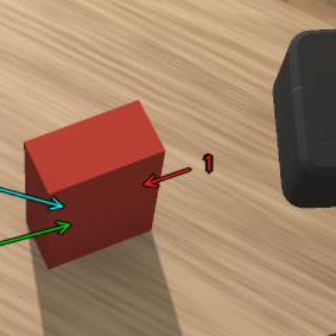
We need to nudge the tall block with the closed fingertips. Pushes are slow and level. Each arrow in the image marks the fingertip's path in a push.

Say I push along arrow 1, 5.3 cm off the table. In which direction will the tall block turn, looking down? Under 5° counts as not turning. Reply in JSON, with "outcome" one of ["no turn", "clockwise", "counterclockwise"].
{"outcome": "clockwise"}
